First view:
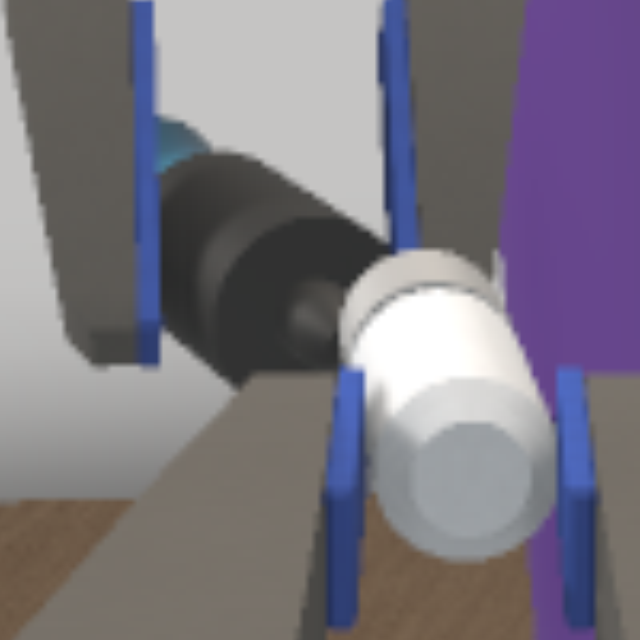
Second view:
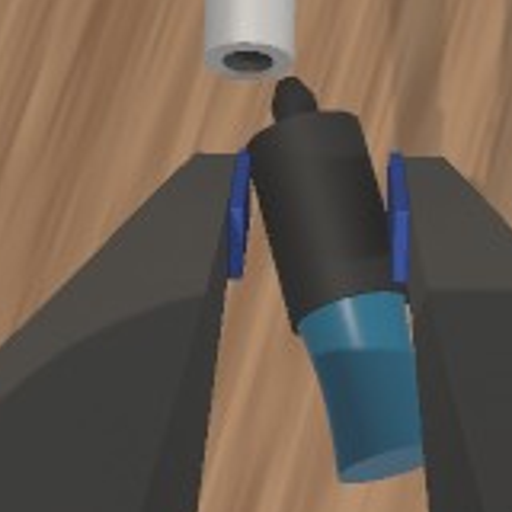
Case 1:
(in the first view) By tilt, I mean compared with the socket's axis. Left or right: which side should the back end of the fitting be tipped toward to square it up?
Right

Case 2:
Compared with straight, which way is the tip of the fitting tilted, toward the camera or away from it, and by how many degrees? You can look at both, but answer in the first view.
Away from the camera, 4°

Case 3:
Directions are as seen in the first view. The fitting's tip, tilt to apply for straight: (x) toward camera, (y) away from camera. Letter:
x

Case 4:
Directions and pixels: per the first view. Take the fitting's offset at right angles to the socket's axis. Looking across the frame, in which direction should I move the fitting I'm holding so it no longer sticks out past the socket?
To the right.
